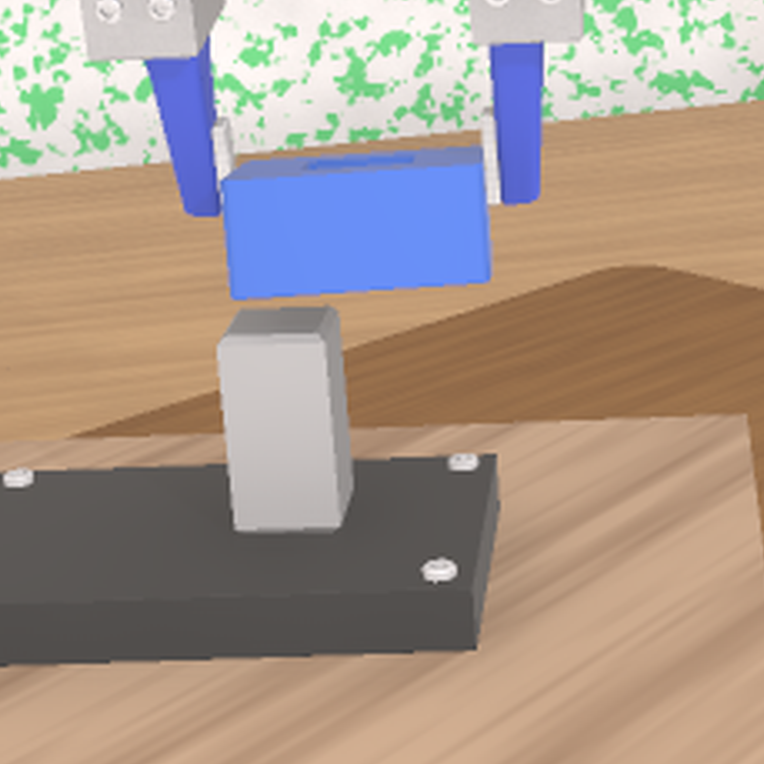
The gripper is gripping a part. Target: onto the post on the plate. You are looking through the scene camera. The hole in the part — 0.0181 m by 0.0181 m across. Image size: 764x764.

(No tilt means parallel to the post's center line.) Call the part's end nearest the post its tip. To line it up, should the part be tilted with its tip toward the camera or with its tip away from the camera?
Tilt it 8.5° with its tip away from the camera.
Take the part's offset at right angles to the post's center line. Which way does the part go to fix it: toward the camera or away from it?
Toward the camera, 3.7 mm.
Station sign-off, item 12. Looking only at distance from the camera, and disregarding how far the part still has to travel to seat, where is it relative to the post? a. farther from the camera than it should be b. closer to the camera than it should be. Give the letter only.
a
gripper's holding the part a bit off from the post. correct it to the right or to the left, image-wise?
to the left
